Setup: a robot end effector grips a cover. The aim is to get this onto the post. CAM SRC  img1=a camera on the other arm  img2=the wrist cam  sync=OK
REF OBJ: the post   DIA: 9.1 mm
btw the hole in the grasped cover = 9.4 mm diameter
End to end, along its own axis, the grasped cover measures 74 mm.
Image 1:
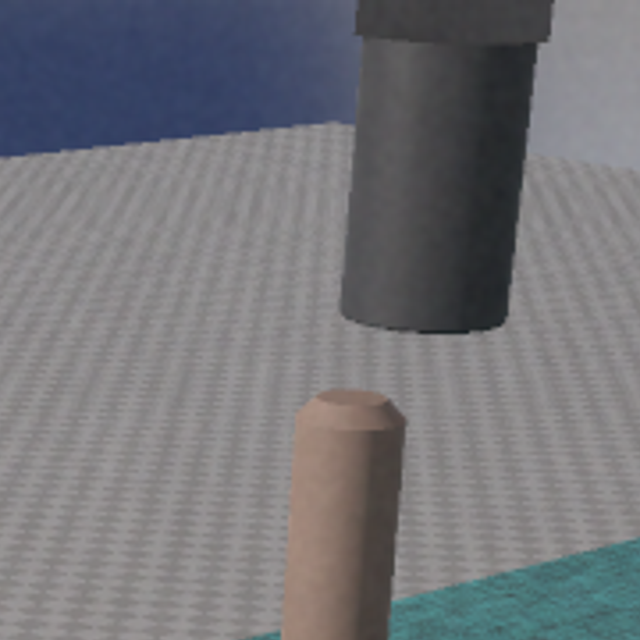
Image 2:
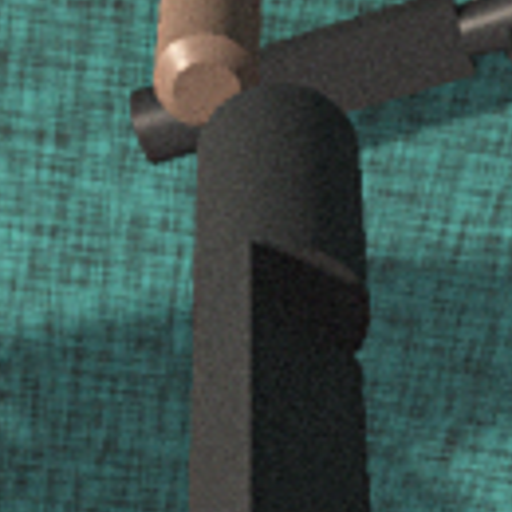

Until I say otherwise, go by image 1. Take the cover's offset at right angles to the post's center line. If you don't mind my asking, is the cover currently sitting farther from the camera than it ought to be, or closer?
farther
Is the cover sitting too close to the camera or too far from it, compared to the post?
Too far
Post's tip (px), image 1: (352, 397)
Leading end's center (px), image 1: (422, 317)
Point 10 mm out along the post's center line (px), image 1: (361, 275)
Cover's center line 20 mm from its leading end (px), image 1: (447, 65)
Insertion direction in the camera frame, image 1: [0.00, 0.91, 0.40]
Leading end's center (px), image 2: (278, 153)
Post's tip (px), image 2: (206, 92)
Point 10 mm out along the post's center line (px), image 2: (202, 158)
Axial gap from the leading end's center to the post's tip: 6.0 mm
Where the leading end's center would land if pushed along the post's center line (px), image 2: (279, 113)
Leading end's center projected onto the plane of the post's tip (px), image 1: (416, 389)
